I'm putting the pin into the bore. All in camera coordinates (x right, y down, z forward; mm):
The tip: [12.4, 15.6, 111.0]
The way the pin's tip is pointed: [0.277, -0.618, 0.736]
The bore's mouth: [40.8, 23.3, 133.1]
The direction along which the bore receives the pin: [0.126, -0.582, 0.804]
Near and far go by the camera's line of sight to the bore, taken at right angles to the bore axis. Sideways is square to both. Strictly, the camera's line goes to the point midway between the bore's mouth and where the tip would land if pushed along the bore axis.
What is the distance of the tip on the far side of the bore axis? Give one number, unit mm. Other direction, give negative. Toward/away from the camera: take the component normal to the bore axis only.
-23
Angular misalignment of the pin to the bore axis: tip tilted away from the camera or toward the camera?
toward
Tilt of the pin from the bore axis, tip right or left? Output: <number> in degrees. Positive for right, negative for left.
9
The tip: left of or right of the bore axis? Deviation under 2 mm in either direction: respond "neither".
left
